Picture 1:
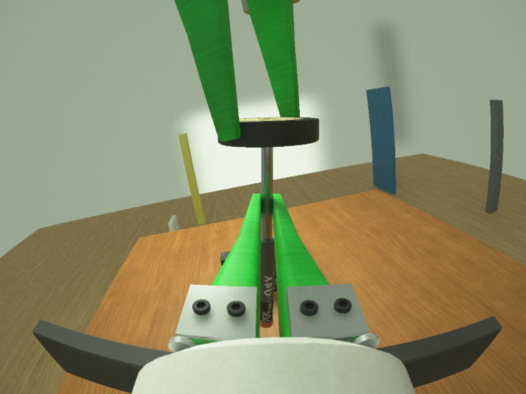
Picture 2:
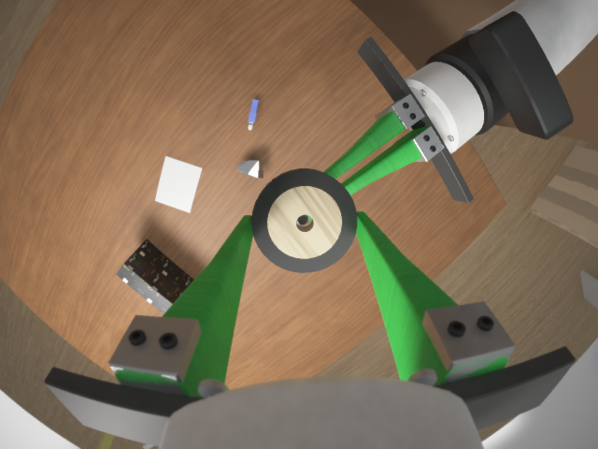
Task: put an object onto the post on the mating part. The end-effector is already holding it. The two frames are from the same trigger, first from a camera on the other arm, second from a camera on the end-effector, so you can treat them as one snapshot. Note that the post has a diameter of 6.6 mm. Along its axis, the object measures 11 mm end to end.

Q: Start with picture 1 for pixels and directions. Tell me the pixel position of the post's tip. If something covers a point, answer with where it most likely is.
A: (267, 141)
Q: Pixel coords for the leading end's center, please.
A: (268, 140)
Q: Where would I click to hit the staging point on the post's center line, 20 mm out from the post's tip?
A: (267, 103)
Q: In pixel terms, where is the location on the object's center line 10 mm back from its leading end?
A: (267, 121)
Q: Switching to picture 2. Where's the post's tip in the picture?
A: (302, 220)
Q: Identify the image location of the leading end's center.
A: (303, 218)
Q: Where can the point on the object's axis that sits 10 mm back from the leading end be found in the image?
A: (304, 223)
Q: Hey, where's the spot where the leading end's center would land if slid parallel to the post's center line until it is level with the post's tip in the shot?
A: (303, 217)
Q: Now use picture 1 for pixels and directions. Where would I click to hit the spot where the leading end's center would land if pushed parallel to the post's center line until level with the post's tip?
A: (268, 142)
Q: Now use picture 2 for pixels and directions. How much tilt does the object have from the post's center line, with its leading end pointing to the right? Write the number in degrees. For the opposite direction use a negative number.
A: -1.7
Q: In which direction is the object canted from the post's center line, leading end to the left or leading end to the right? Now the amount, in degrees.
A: 1.7 degrees left
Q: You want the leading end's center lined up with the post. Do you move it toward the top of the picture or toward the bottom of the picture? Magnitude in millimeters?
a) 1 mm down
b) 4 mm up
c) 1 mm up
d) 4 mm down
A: a
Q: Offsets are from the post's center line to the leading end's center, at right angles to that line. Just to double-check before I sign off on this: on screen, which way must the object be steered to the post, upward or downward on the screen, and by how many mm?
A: Downward, 1 mm
